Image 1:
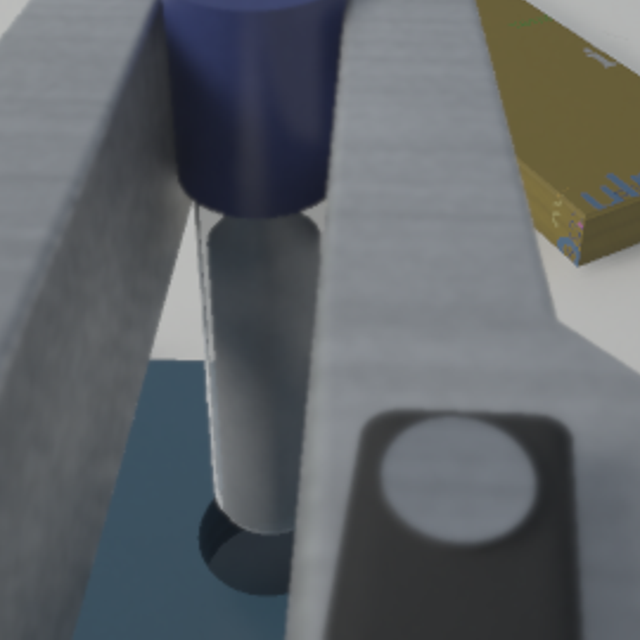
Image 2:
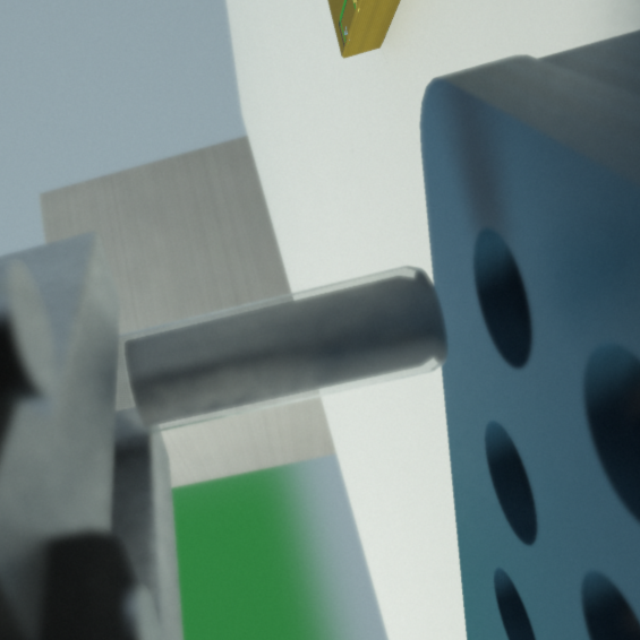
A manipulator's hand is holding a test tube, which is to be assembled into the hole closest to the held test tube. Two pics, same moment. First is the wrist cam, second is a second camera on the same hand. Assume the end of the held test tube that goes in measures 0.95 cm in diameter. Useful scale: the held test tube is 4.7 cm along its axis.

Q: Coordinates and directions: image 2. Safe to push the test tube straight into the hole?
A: Yes. It's lined up and straight, so guide it straight in.
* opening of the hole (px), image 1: (271, 530)
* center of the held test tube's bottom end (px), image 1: (272, 490)
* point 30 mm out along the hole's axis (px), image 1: (260, 257)
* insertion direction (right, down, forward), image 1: [-0.01, 0.87, 0.50]
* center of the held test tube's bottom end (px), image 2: (430, 316)
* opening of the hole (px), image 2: (500, 298)
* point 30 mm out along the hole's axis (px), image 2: (162, 377)
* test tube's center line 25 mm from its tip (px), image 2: (149, 380)
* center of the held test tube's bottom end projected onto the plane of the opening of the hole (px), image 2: (504, 299)
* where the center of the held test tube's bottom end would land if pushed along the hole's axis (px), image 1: (274, 538)
